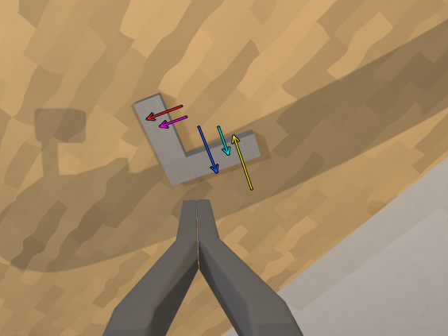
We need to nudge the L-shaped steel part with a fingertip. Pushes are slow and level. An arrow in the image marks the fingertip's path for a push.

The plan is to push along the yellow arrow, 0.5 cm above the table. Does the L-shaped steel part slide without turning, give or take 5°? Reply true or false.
false
